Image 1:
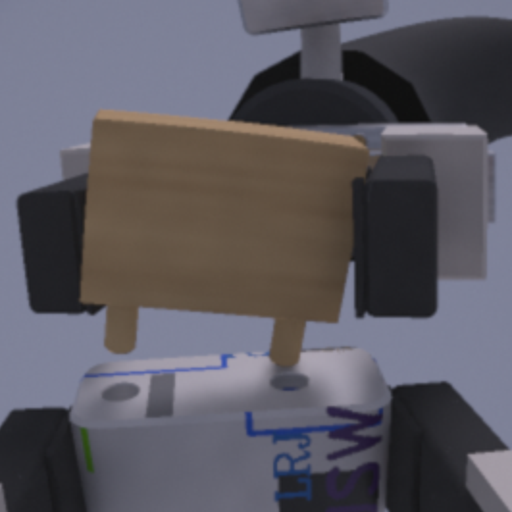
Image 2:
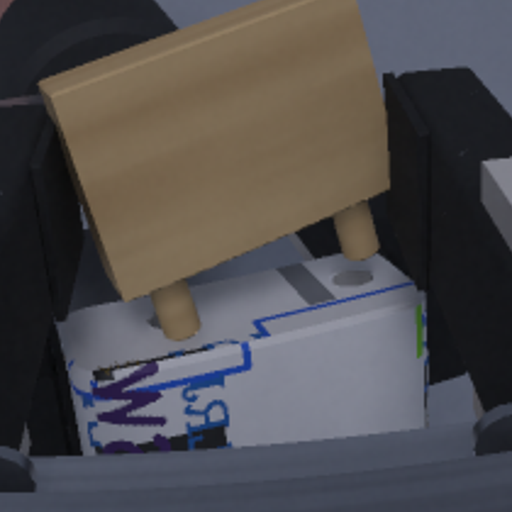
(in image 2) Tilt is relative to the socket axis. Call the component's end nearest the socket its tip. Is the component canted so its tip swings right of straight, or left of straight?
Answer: Right
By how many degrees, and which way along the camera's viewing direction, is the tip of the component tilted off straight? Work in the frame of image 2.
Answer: 2° away from the camera
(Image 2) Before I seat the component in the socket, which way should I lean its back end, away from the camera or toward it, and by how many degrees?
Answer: Away from the camera, by 2 degrees.
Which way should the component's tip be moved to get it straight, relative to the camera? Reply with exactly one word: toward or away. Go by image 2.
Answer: toward
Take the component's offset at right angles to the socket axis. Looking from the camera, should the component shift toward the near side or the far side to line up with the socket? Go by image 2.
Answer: Far side
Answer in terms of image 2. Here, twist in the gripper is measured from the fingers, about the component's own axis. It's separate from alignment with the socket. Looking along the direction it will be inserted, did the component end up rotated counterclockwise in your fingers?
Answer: Yes
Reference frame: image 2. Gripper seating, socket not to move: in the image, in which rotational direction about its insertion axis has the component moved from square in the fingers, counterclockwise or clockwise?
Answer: Counterclockwise
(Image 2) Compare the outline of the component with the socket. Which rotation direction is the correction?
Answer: Clockwise
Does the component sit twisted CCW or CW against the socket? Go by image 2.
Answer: It sits twisted 3° CCW.
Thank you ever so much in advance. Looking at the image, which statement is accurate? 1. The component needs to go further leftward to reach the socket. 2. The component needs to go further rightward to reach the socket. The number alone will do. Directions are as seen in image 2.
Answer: 1
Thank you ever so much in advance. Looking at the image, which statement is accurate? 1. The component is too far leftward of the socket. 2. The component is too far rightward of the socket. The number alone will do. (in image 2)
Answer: 2
